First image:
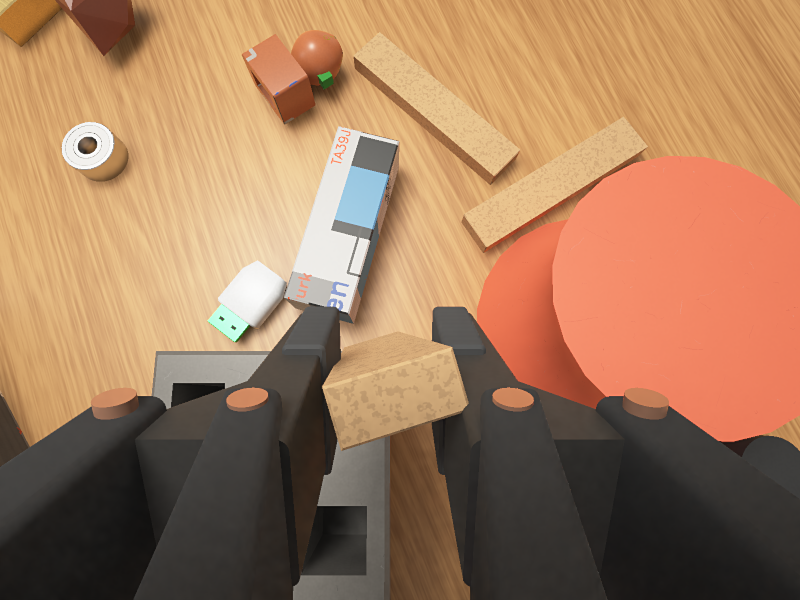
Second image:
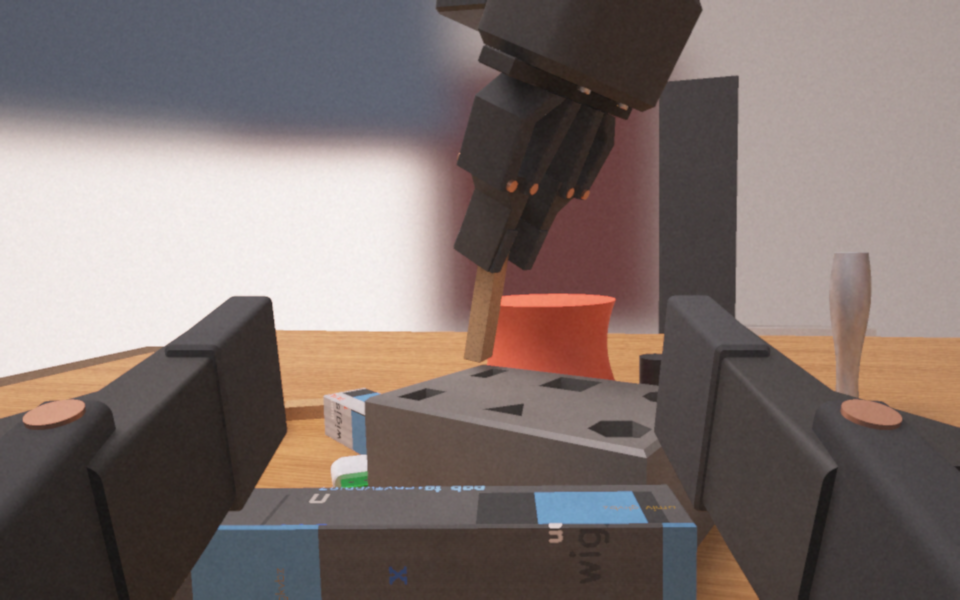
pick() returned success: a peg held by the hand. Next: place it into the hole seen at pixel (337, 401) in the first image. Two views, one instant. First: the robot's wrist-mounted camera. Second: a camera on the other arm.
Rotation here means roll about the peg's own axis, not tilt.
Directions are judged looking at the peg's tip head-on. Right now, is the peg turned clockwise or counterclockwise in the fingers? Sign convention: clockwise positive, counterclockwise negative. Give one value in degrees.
+17

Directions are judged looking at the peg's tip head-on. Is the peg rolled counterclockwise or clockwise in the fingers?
Clockwise

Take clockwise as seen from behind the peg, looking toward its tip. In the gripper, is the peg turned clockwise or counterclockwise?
Counterclockwise

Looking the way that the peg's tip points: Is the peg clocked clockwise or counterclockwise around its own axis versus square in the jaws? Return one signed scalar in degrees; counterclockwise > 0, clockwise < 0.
+17

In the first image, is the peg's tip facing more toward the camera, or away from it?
Away
